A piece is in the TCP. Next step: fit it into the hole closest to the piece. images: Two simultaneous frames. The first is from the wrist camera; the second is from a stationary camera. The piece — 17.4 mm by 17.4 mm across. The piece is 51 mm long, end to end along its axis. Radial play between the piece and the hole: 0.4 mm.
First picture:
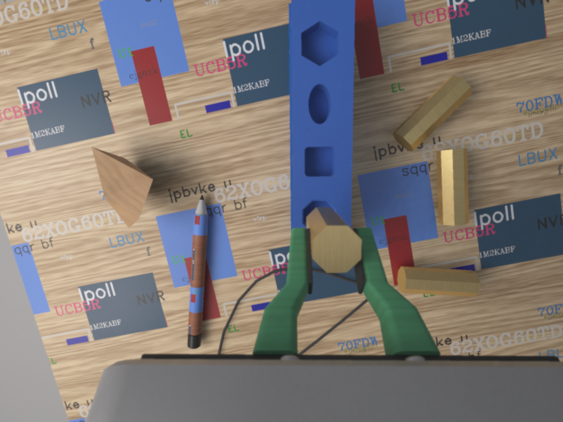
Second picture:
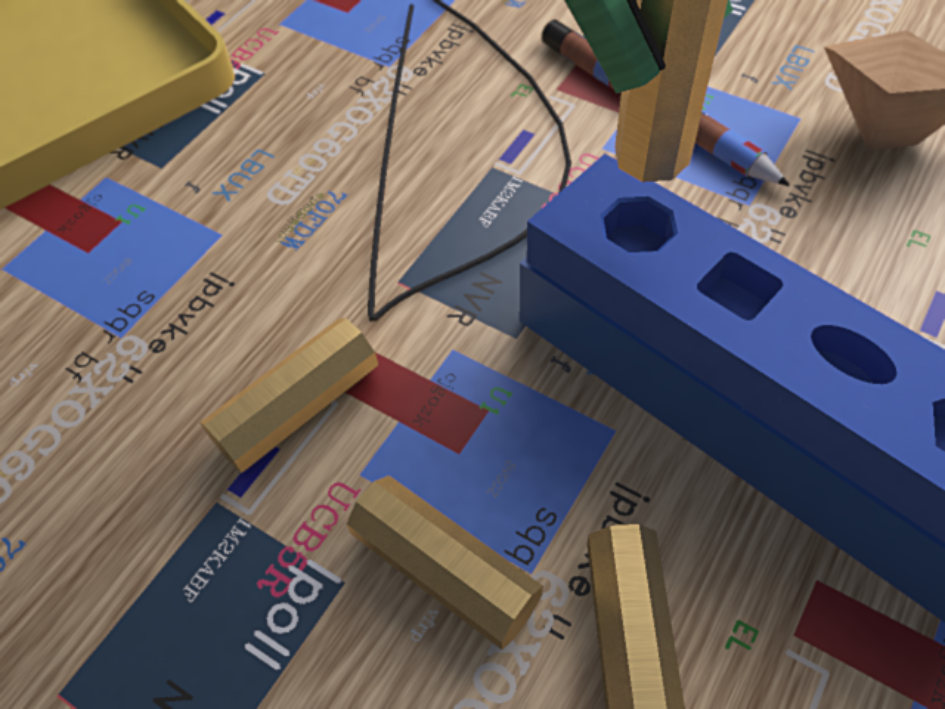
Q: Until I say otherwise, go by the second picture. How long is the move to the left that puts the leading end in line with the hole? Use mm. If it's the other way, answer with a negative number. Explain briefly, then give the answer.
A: Leading end at [651, 155], hole at [638, 224]
Gap along the axis ≈ 25.2 mm
Pushed straight in, it lands at [639, 224]
Its miss has a component of 0.9 px to the right
Scale that way ≈ 3.74 px/mm
Offset = 0.9 / 3.74 = 0.2 mm
Final answer: +0.2
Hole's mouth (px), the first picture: [319, 216]
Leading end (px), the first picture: [323, 223]
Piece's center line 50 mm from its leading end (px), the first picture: [336, 248]
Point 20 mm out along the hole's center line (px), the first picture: [322, 222]
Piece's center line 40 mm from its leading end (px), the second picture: [677, 13]
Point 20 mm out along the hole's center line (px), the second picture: [648, 170]
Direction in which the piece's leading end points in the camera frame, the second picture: [0.04, 0.54, 0.84]
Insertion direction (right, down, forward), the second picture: [0.04, 0.55, 0.84]
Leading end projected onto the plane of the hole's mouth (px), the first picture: [319, 216]
